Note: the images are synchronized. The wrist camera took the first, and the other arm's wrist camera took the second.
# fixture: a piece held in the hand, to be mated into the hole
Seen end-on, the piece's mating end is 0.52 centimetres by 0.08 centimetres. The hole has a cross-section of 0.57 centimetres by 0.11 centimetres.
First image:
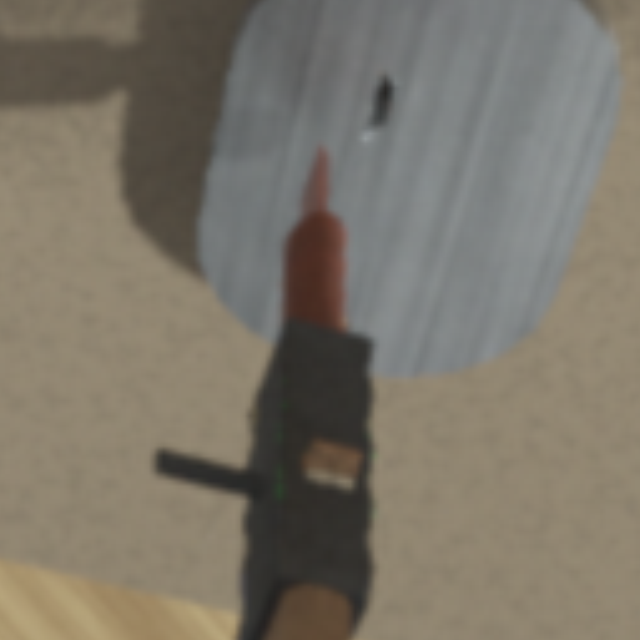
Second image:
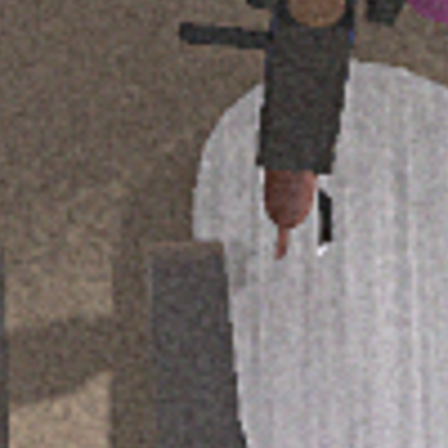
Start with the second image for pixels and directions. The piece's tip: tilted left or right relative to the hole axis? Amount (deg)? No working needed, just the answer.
left, 1 degree

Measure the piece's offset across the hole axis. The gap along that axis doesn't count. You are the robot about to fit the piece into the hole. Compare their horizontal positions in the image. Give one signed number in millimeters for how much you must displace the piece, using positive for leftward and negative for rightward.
-3.2 mm

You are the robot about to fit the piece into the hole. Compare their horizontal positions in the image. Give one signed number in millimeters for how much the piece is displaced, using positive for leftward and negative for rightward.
+3.2 mm

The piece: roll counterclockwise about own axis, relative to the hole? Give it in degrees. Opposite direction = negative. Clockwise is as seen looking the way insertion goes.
-5

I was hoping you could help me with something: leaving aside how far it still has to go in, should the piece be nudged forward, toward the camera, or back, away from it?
back

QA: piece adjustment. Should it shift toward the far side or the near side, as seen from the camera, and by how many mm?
Far side, 4.0 mm
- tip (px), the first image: [316, 167]
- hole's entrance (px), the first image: [382, 106]
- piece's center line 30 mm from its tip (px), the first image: [305, 545]
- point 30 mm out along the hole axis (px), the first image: [372, 472]
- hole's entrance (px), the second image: [326, 217]
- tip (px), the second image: [282, 237]
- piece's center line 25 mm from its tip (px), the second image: [306, 59]
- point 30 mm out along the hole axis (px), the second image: [352, 3]
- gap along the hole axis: 3.2 mm
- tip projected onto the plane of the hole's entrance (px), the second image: [280, 257]
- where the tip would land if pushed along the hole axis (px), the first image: [318, 134]
